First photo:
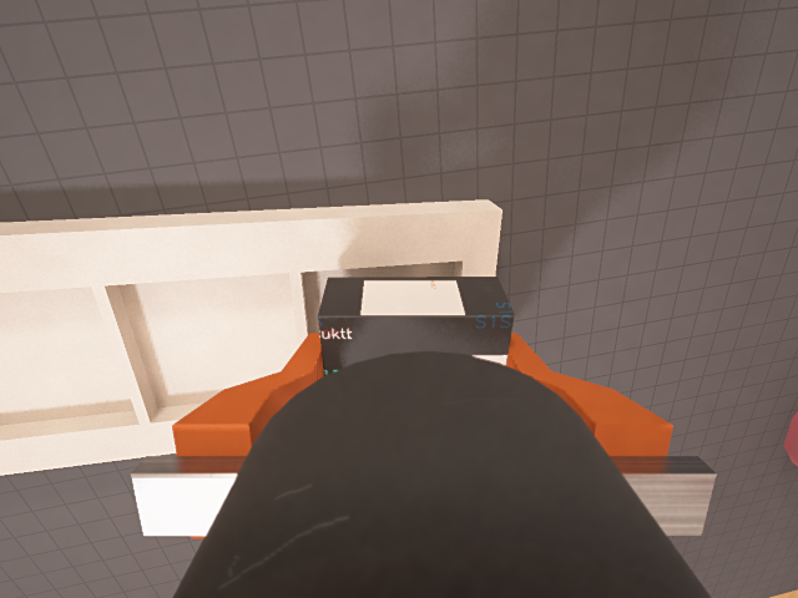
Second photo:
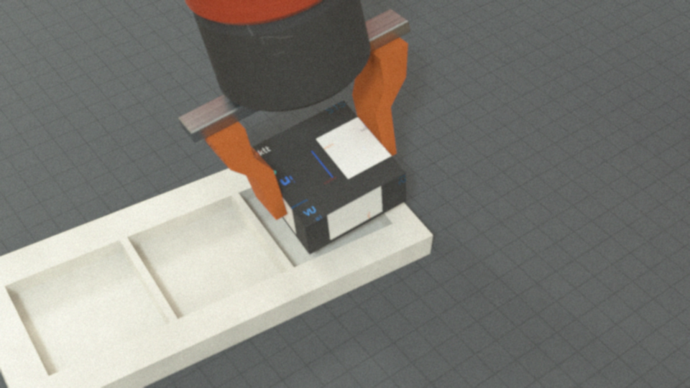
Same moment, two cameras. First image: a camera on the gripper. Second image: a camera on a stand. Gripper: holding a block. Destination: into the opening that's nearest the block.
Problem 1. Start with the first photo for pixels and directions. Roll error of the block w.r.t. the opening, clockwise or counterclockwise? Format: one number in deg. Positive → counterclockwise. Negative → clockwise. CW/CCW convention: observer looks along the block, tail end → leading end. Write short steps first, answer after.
Across its leading end, its midline runs from (333, 345) to (488, 344)
Matched to the opening, that would run from (333, 345) to (488, 344)
So it's rolled about 0°
Answer: 0

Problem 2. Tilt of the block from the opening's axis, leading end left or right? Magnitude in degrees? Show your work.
Leading end at (411, 344)
10 mm back along its center line: (412, 364)
If it were straight, that would be at (417, 362)
The difference has a component of 5.7 px left
At about 3.34 px/mm, that's 5.7 / 3.34 = 1.7 mm
Its tail end leans asin(1.7 / 10) = 10° that way, so its leading end points right
Answer: right, 10°

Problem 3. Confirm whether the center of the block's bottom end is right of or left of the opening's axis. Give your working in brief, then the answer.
Leading end at (411, 344), opening at (385, 336)
Gap along the axis ≈ 7.3 mm
Pushed straight in, it lands at (406, 332)
Its miss has a component of 21.6 px right
Scale that way ≈ 3.01 px/mm
Offset = 21.6 / 3.01 = 7.2 mm
Answer: right

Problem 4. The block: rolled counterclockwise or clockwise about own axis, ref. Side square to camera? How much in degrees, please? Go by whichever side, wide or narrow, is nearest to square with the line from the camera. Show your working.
Across its leading end, its midline runs from (333, 345) to (488, 344)
Square to the camera, that would run from (334, 349) to (488, 339)
So it's rolled about 4° clockwise
Answer: clockwise, 4°
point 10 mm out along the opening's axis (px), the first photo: (390, 352)
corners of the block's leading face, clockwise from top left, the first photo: (328, 276), (497, 276), (480, 401), (338, 402)
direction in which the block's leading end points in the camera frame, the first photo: [-0.02, -0.51, 0.86]
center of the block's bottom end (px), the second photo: (328, 190)
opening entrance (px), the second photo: (314, 208)
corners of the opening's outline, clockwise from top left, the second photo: (238, 192), (333, 154), (392, 223), (294, 267)
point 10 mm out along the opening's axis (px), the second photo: (315, 192)
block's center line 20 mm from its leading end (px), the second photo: (325, 162)
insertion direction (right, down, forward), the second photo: [-0.04, 0.69, 0.72]
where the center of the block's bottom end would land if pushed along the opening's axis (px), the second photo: (328, 201)

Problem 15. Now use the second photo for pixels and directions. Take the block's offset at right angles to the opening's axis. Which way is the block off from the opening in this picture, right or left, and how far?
Right, 5.9 mm

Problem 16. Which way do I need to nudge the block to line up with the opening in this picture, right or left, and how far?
Left, 5.9 mm
